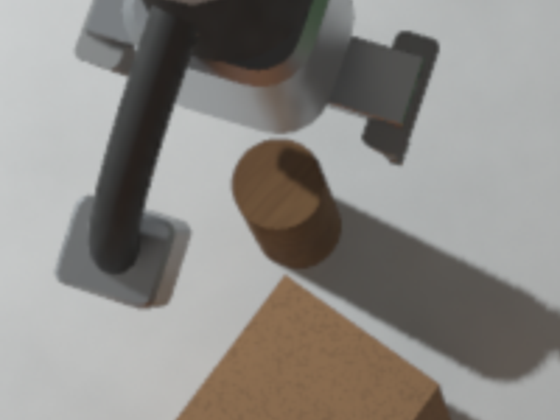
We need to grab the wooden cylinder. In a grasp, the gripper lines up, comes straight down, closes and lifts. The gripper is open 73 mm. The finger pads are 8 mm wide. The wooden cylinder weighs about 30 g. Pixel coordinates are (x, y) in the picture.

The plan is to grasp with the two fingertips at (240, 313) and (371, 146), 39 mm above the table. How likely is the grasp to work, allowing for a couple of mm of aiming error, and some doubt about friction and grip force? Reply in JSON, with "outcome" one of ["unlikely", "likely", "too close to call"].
{"outcome": "too close to call"}
